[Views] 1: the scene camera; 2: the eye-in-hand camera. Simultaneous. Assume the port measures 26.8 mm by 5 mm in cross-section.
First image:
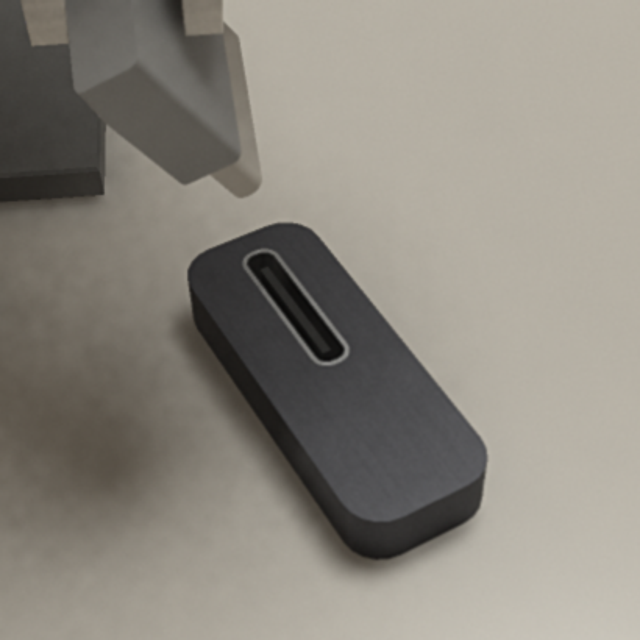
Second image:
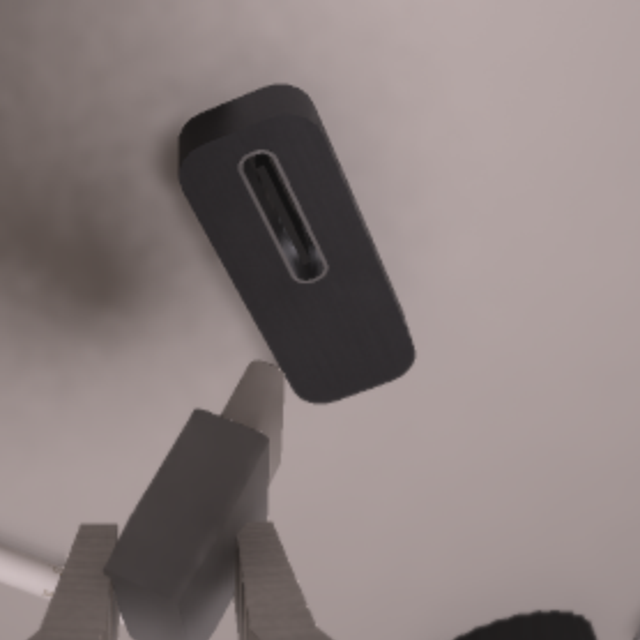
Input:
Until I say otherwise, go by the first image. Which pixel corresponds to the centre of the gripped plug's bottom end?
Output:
x=236, y=114

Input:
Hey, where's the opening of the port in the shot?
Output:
x=294, y=305

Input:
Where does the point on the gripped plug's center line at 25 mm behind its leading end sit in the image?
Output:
x=125, y=10

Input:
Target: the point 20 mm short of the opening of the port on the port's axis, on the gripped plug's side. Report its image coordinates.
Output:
x=289, y=212

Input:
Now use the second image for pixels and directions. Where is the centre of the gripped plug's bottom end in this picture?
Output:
x=266, y=416

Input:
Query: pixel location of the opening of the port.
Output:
x=285, y=220

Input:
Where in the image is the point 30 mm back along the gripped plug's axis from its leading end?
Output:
x=154, y=617

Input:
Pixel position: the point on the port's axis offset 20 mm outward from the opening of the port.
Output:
x=299, y=299

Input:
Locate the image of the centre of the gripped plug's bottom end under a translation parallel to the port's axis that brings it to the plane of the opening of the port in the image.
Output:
x=244, y=233

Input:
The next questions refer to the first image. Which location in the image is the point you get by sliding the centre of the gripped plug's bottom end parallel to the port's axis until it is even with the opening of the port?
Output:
x=255, y=319

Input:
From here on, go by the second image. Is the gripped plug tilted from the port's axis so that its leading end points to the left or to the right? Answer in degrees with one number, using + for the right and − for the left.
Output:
31

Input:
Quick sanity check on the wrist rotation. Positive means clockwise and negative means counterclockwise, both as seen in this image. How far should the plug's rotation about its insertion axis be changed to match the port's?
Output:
-24°

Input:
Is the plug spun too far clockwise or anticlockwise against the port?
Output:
clockwise

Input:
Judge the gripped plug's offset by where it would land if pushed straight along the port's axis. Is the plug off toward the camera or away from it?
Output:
away

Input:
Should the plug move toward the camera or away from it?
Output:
toward

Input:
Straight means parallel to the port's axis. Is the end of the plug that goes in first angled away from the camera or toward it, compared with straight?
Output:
toward

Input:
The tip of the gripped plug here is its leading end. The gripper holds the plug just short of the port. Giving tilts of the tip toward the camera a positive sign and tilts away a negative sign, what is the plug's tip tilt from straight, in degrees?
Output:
+11°

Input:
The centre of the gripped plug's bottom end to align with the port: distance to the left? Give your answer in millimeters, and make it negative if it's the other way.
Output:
-6.7

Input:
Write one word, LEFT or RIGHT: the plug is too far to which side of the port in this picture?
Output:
LEFT

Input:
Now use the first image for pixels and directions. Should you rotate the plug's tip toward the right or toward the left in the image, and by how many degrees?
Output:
Toward the left, 28°

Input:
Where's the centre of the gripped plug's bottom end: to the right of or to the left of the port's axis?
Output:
Left
